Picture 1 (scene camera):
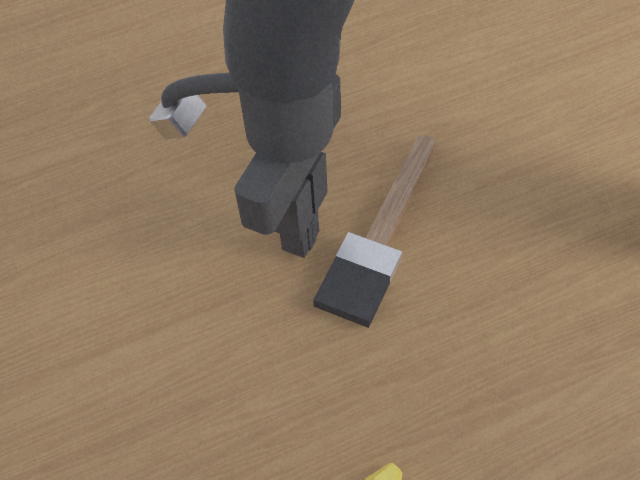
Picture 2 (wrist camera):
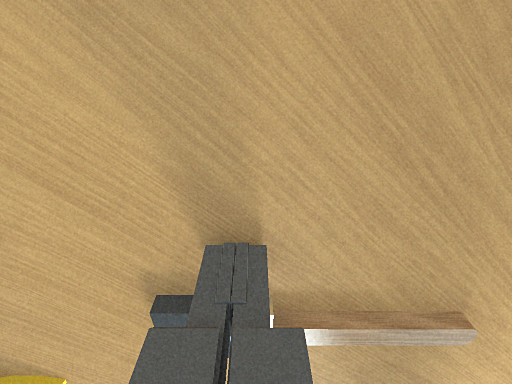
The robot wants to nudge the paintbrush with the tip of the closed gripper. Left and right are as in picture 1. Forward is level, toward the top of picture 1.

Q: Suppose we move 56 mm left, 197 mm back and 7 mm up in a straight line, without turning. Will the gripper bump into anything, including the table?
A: No
